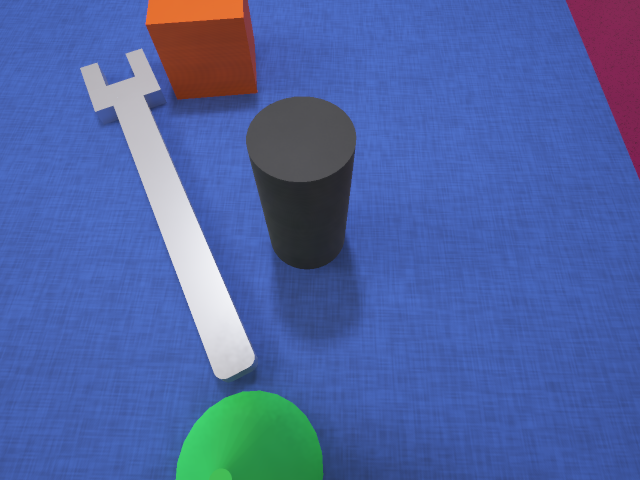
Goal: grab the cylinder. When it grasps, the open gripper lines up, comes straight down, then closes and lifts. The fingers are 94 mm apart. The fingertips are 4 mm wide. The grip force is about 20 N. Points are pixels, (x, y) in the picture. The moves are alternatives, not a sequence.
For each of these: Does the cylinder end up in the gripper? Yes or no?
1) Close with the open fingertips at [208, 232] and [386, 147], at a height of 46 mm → Yes
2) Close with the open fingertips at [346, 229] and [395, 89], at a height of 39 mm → No
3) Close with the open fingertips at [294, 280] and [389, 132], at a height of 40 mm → No
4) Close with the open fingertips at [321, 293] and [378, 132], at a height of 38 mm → No
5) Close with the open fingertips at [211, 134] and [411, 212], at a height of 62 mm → Yes
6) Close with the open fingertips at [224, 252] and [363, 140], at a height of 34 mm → Yes
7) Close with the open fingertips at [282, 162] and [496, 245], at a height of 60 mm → No
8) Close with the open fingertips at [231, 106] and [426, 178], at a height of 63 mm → No
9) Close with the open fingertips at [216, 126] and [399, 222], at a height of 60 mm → Yes
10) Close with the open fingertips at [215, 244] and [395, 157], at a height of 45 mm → Yes
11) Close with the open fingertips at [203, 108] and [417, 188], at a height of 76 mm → Yes
